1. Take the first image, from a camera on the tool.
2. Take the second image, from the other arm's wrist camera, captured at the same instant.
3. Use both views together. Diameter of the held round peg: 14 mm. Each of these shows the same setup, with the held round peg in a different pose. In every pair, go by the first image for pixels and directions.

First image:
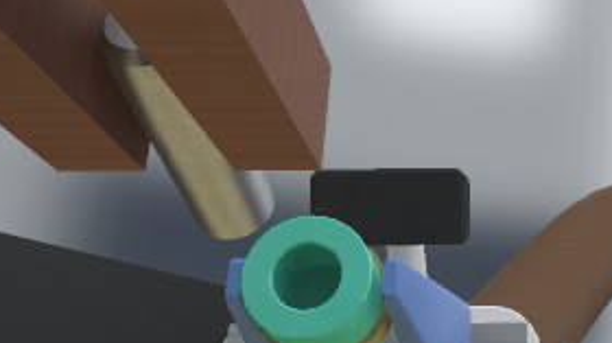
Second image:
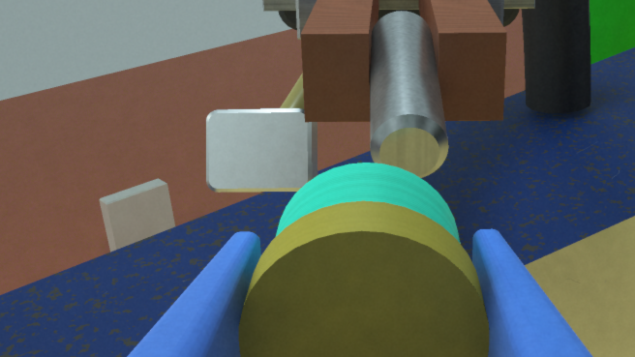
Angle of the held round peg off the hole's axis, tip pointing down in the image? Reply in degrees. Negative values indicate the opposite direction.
+12
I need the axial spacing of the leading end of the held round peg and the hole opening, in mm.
25.2 mm

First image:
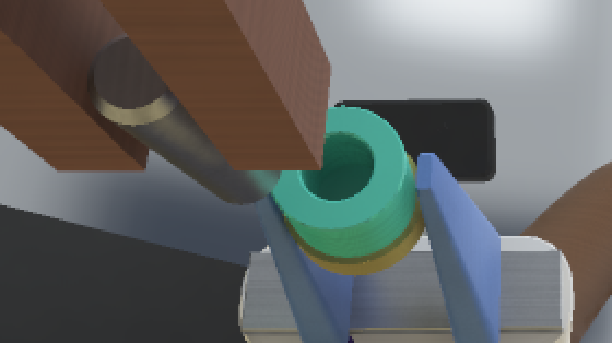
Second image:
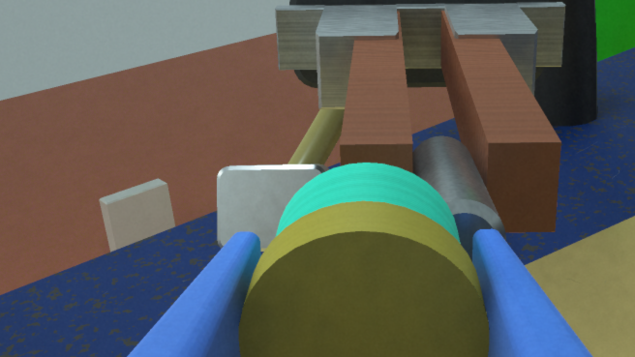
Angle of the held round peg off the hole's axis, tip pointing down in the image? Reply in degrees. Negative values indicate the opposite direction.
-8
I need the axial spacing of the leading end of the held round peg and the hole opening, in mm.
6.9 mm
